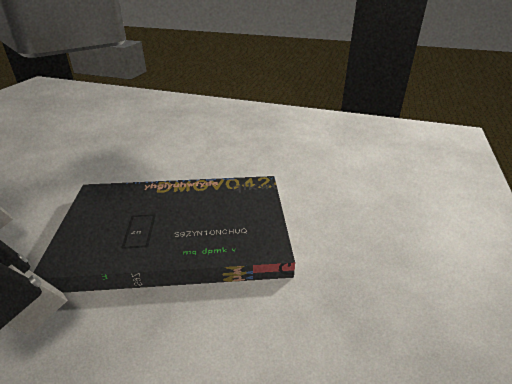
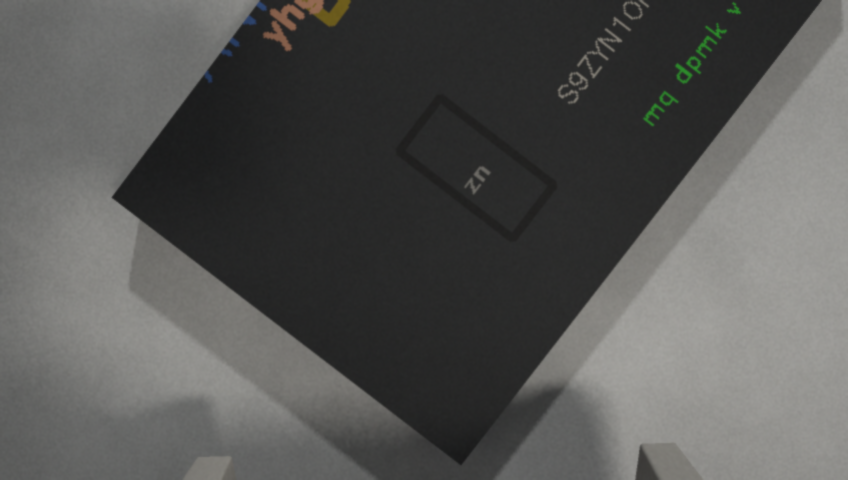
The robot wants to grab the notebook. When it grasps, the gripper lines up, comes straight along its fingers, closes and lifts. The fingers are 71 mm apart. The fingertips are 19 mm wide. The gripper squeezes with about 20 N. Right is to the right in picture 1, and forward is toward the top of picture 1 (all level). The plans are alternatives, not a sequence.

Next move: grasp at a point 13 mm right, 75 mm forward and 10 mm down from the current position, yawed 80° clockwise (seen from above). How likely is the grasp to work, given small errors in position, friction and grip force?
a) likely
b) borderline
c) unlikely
c

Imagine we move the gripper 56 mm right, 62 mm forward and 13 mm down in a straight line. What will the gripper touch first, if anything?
The notebook
